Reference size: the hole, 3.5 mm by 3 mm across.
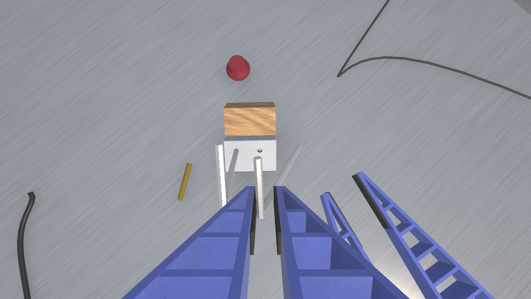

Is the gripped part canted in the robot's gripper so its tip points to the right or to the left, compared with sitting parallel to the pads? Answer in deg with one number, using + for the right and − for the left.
+19
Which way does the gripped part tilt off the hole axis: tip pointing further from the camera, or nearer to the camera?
Nearer
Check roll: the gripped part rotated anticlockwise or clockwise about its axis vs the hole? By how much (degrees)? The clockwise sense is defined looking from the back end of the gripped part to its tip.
Hard to tell from this view: probably between 25° clockwise and 25° anticlockwise. A closer look or another angle would help.
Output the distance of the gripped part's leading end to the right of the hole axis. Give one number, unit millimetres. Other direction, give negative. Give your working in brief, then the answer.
Tip at [300, 144], hole at [259, 150]
Gap along the axis ≈ 2.9 mm
Pushed straight in, it lands at [299, 143]
Its miss has a component of 40.3 px to the right
Scale that way ≈ 1.54 px/mm
Offset = 40.3 / 1.54 = 26.2 mm
Answer: +26.2
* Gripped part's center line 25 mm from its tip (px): [290, 162]
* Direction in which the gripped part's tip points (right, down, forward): [0.33, -0.40, 0.85]
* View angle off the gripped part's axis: 26°
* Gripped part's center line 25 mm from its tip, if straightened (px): [306, 158]
